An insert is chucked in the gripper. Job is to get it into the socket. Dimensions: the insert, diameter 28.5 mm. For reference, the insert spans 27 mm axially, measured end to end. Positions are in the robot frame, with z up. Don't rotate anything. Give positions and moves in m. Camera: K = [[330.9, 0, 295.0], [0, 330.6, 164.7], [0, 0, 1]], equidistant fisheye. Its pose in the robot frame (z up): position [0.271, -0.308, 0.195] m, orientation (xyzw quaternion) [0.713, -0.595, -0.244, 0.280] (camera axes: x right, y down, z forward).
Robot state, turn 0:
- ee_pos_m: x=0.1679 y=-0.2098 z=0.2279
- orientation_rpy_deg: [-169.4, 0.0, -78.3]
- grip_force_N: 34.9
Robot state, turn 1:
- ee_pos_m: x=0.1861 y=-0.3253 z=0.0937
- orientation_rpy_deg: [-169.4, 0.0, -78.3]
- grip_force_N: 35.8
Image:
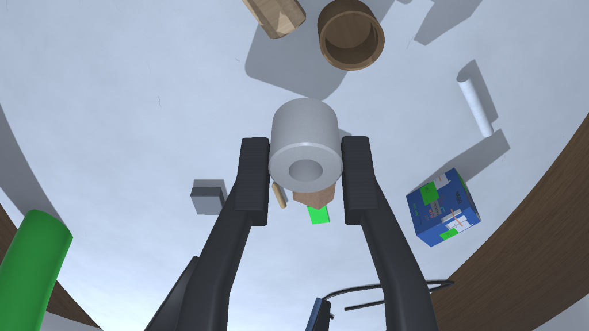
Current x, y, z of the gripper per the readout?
x=0.1861 y=-0.3253 z=0.0937

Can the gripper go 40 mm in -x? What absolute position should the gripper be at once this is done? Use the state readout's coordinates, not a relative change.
x=0.1461 y=-0.3253 z=0.0937

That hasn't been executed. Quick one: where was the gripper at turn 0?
x=0.1679 y=-0.2098 z=0.2279

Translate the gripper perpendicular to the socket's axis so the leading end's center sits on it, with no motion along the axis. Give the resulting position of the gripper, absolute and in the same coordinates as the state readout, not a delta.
x=0.2090 y=-0.3472 z=0.0937
